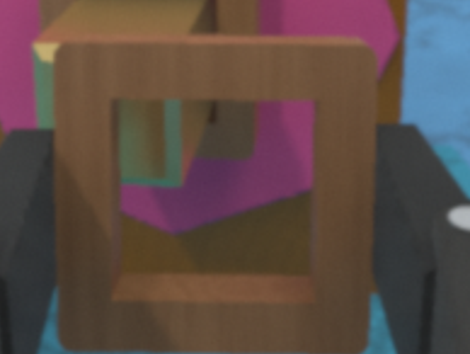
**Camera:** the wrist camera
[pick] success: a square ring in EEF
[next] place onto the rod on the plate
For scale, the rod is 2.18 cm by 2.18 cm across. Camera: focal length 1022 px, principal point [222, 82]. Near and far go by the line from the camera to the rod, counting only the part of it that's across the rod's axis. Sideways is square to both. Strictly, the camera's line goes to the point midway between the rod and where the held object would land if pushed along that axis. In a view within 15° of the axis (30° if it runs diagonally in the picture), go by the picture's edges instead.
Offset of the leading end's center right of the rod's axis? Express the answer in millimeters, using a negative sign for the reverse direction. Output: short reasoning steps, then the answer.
Leading end at [216, 182], rod at [105, 121]
Gap along the axis ≈ 16.8 mm
Pushed straight on, it lands at [230, 134]
Its miss has a component of 119.4 px right
Scale that way ≈ 6.87 px/mm
Offset = 119.4 / 6.87 = 17.4 mm
So: 17.4

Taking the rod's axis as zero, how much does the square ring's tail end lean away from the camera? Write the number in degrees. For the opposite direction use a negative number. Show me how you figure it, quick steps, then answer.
If it were straight, the square ring would be seen about 26° from end-on
It's seen about 14° from end-on
Its tail end leans 26 - 14 = 12° closer to the camera, so its leading end points farther from the camera
So: -12

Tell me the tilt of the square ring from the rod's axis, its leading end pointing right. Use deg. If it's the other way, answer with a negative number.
-1
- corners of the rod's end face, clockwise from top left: [42, 60], [163, 65], [166, 179], [49, 173]
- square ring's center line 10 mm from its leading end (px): [213, 201]
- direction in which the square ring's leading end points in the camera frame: [0.02, -0.14, 0.99]
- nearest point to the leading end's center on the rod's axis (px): [75, 167]
